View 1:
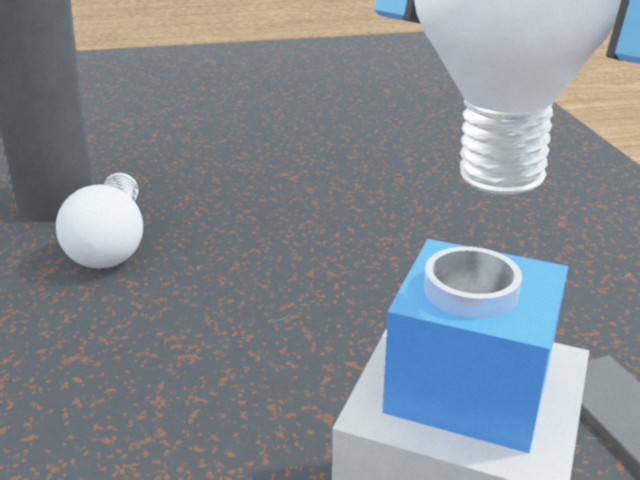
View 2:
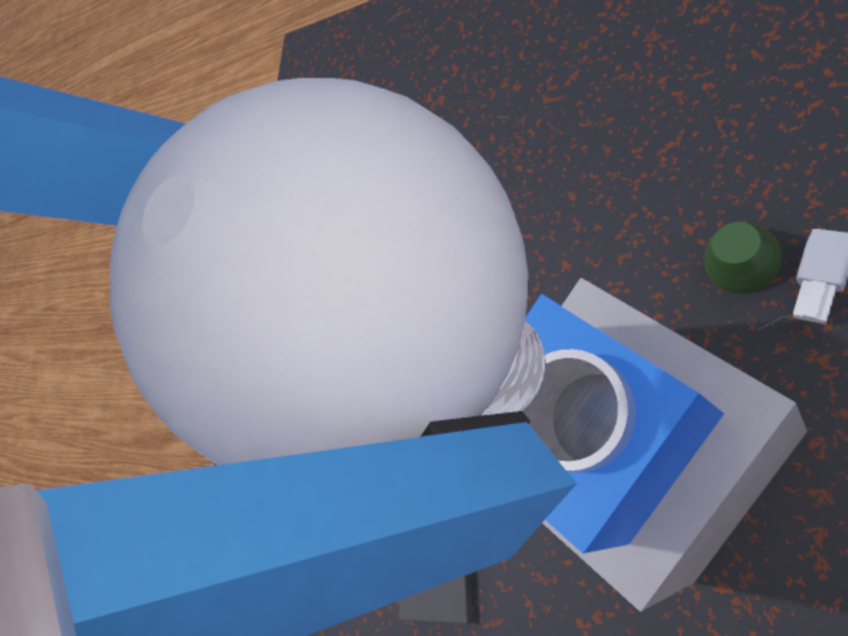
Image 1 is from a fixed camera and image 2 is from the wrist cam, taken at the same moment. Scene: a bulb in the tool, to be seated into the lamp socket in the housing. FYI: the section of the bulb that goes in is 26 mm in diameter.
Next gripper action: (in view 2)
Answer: Swing the bulb's rear end 3° farther from the camera, pivoting on its leading end. Move the bulb 3.1 mm down in the image and 4.9 mm closer to the camera. Then guide it straight in.
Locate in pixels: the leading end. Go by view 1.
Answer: [502, 175]
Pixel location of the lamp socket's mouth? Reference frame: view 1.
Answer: [473, 271]
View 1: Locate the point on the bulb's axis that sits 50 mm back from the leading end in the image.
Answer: [515, 12]
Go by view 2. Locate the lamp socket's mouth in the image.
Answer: [566, 408]
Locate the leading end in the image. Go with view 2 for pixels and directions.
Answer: [492, 366]
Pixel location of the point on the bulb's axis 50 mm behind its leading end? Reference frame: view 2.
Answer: [364, 304]
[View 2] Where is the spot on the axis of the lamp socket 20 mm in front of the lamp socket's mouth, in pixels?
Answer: [536, 398]
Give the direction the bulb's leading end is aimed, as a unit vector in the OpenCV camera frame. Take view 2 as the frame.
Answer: [0.49, 0.26, 0.84]
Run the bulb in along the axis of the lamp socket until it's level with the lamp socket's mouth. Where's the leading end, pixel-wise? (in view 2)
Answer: [553, 391]
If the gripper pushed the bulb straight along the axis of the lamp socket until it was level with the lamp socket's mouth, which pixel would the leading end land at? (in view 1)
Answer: [488, 277]
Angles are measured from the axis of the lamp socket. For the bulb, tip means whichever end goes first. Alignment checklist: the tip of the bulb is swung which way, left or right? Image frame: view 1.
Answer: right
